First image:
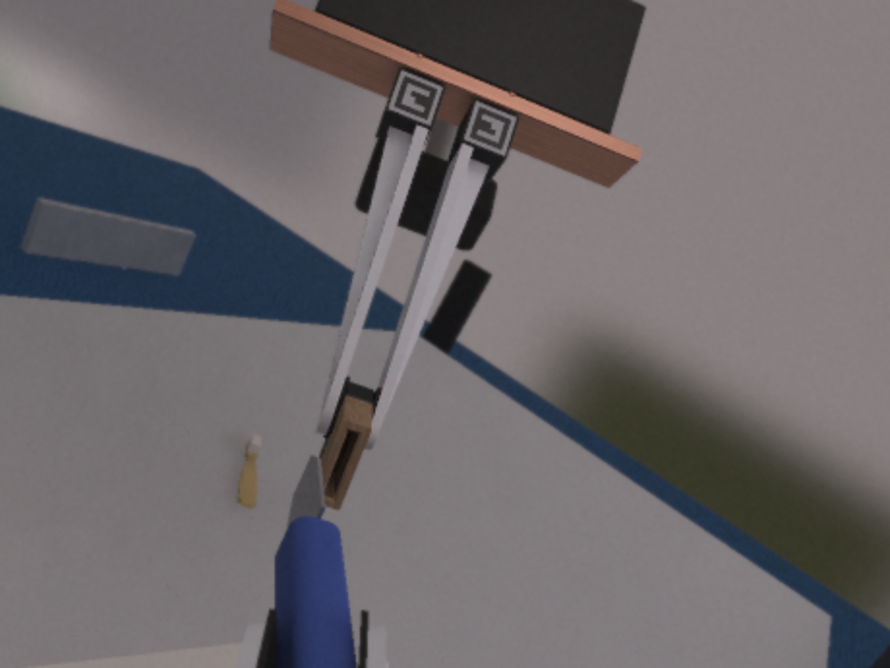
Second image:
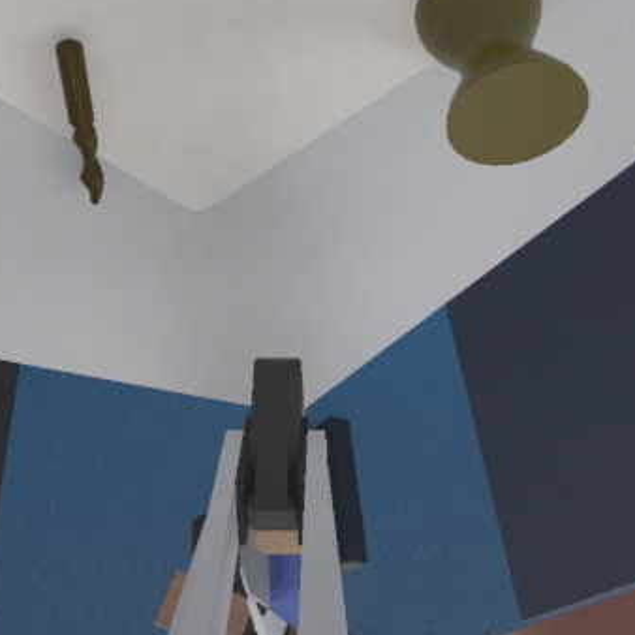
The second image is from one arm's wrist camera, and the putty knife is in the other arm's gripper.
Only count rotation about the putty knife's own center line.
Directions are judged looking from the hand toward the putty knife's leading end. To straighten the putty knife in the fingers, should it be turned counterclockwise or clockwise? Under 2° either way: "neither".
counterclockwise
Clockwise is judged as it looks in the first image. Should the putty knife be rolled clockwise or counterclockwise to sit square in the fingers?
counterclockwise
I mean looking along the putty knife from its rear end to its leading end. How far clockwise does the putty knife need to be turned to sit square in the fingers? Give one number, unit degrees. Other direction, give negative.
-22
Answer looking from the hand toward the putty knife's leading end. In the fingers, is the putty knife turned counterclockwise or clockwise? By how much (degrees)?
clockwise, 22°
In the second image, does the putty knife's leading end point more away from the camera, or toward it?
toward
